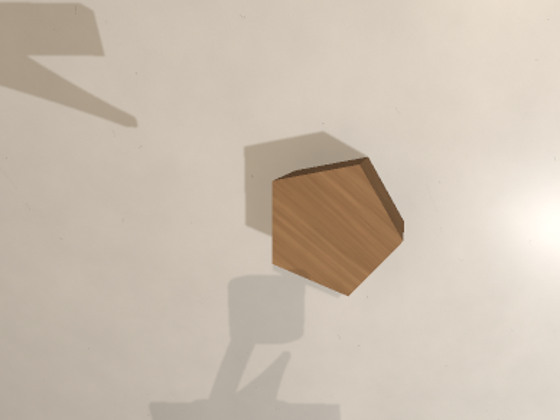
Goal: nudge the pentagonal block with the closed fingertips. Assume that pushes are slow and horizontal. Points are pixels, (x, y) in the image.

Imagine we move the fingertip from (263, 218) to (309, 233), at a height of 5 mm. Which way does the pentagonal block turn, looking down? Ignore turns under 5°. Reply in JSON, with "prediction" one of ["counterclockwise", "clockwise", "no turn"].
{"prediction": "counterclockwise"}
